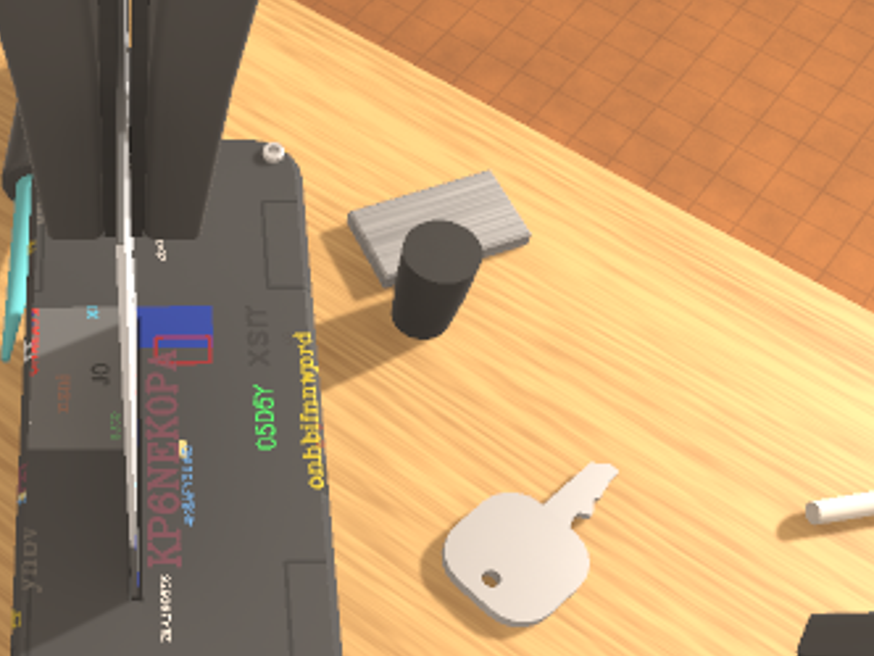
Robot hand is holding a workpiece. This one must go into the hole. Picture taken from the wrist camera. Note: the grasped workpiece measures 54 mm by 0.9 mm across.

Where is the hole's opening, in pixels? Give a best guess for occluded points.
(134, 450)
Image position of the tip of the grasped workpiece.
(134, 449)
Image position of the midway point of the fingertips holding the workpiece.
(123, 186)
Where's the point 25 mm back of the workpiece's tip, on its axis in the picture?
(131, 366)
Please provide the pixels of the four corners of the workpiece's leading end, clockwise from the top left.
(131, 324), (136, 324), (137, 588), (132, 588)
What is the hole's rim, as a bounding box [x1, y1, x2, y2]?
[130, 322, 139, 593]
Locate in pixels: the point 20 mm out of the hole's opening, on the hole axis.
(132, 385)
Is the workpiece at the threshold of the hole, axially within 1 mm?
Yes
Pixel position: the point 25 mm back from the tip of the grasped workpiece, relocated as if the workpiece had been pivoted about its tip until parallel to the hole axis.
(132, 365)
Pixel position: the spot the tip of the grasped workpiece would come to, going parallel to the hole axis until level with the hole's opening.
(134, 449)
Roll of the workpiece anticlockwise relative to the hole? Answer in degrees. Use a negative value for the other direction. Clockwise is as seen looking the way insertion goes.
0
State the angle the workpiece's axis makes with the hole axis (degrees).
0
